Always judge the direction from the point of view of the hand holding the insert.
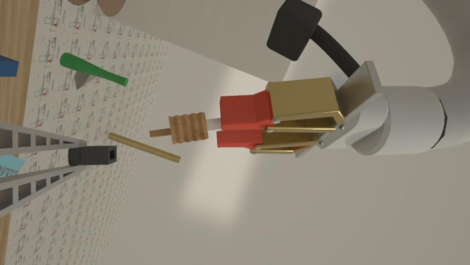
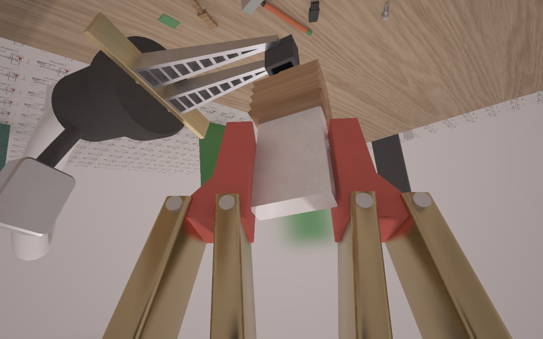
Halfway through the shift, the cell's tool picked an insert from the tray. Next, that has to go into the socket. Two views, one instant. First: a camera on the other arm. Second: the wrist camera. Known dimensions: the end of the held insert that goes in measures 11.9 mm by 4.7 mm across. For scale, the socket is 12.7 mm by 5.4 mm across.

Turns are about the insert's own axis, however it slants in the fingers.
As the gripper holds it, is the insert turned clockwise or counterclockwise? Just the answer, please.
counterclockwise

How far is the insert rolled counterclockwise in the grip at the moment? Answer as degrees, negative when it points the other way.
19.9
